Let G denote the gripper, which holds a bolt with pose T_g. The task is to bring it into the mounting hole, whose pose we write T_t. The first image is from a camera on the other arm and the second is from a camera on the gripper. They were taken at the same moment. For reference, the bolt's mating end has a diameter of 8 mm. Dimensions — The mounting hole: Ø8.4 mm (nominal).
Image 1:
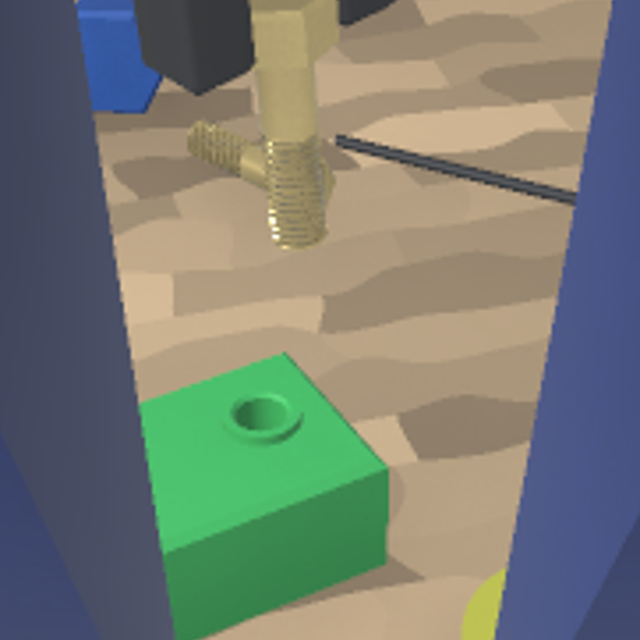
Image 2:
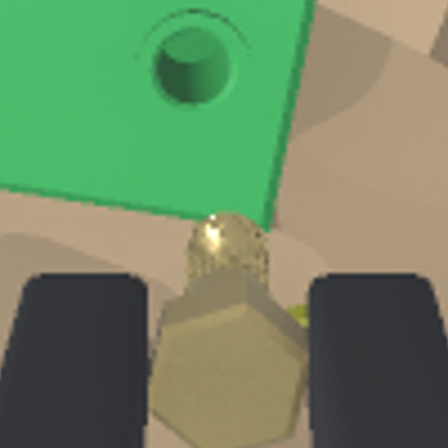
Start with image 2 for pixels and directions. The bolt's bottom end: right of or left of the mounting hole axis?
right
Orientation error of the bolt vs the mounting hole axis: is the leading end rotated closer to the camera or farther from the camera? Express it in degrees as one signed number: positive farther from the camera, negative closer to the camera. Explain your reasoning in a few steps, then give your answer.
If it were straight, the bolt would be seen about 20° from end-on
It's seen about 19° from end-on
Its rear end leans 20 - 19 = 1° closer to the camera, so its leading end points farther from the camera
Answer: 1
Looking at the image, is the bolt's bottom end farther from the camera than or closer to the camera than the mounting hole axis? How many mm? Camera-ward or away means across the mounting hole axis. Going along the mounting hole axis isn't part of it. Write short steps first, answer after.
Image 2: leading end at [227, 248], mounting hole at [194, 69]
Image 1: leading end at [299, 236], mounting hole at [261, 411]
Let g be the gap along the axis, d the offset away from image 2's camera, and s the offset to the right in image 2
s ≈ 1.1 mm
In image 2 it looks 17.6 mm out along the axis: 0.25 g + 0.97 d - 0.01 s = 17.6
In image 1 it looks 23.8 mm out along the axis: 0.78 g - 0.46 d + 0.41 s = 23.8
Solving: g = 35.3 mm, d = 9.1 mm
Answer: farther, 9.1 mm
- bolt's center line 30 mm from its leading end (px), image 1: [281, 30]
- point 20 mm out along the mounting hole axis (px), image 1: [254, 305]
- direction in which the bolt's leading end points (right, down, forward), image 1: [0.10, 0.68, 0.73]
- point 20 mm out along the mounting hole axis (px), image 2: [199, 118]
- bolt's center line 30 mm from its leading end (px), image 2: [227, 363]
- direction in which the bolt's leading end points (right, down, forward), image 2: [0.00, -0.35, 0.94]
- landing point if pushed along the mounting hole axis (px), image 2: [213, 145]
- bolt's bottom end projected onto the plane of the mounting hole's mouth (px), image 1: [306, 432]
